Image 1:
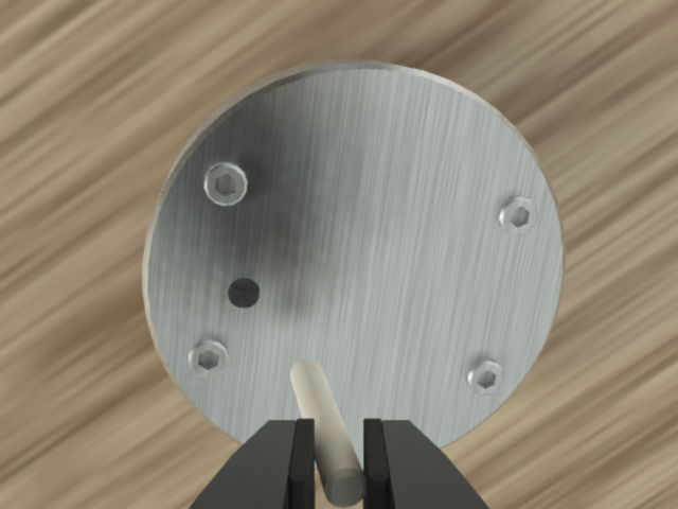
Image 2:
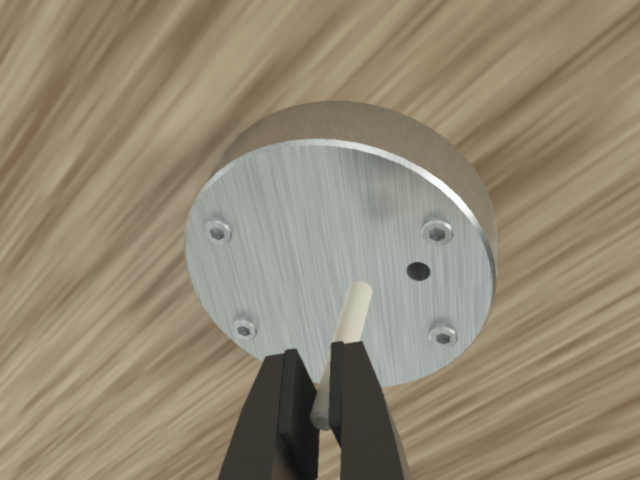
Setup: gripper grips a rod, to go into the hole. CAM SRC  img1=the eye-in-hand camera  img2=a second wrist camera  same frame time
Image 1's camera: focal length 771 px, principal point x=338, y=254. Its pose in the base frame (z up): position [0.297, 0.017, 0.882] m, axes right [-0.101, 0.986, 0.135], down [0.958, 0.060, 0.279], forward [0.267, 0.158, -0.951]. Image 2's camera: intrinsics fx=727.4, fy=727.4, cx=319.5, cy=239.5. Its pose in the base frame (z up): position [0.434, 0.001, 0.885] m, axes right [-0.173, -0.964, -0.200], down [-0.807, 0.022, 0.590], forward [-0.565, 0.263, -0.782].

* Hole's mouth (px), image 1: x=244, y=293
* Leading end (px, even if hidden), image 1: x=305, y=372
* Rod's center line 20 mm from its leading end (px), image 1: x=327, y=435
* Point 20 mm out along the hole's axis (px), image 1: x=246, y=341
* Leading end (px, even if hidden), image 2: x=360, y=287
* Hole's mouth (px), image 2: x=418, y=271
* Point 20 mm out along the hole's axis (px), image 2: x=408, y=336
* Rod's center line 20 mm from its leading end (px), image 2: x=339, y=364
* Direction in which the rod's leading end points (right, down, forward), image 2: [0.23, -0.62, 0.75]
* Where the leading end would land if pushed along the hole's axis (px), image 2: x=370, y=245
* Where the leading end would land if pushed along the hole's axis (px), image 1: x=297, y=336
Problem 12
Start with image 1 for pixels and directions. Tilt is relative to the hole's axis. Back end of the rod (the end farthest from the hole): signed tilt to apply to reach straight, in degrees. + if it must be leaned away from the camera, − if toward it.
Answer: 2°
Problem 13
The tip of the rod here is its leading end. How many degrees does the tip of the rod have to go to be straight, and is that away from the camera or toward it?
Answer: 2°, toward the camera
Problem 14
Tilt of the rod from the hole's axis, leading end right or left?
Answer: Left
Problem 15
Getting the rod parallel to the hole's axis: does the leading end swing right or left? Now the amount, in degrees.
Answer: 3° right
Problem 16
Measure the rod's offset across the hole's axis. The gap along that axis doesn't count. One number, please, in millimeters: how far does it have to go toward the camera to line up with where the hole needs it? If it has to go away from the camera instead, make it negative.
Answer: +8.9 mm
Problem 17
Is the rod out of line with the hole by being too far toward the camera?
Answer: No
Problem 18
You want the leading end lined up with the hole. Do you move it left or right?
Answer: Left
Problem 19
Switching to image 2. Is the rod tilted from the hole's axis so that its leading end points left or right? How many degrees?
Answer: 1° right
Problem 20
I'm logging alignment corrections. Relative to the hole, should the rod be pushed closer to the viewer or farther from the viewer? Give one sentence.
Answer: It should be pushed farther from the viewer.
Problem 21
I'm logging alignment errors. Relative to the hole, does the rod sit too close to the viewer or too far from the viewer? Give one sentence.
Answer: It sits too close to the viewer.
